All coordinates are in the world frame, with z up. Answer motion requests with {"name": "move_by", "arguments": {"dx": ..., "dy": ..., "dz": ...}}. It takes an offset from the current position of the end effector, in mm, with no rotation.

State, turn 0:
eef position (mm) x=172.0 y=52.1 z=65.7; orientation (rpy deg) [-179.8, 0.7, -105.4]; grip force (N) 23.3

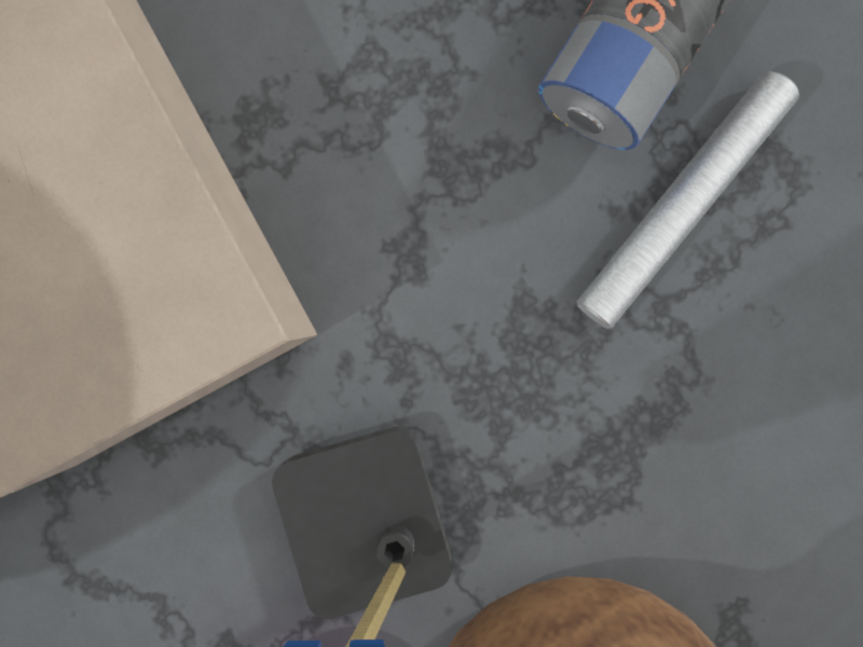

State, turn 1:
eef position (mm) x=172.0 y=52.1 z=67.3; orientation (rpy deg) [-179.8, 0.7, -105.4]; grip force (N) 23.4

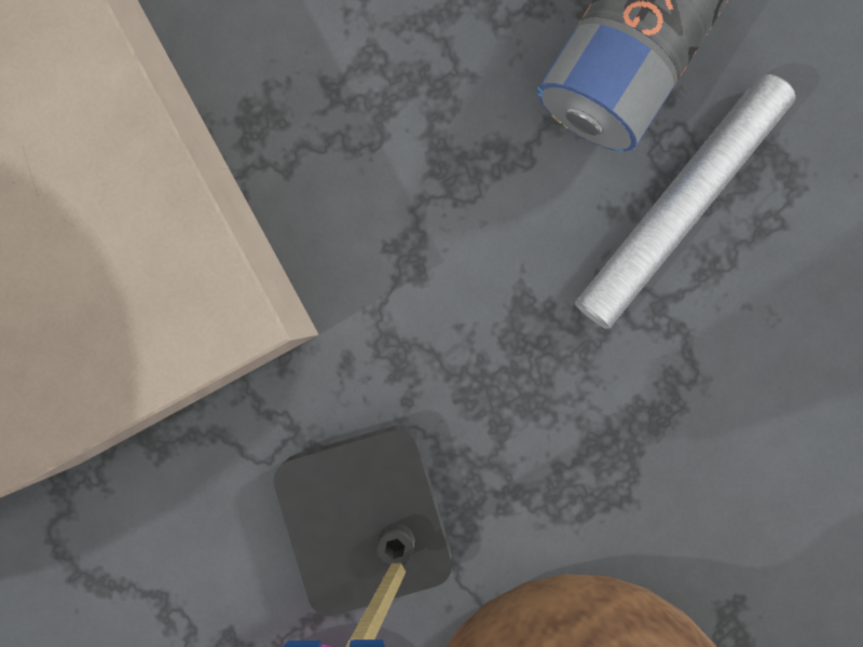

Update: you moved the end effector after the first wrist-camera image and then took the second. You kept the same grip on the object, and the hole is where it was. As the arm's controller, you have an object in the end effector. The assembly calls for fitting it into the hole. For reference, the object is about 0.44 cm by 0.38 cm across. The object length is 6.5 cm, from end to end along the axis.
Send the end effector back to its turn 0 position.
{"name": "move_by", "arguments": {"dx": 0.0, "dy": 0.0, "dz": -1.6}}
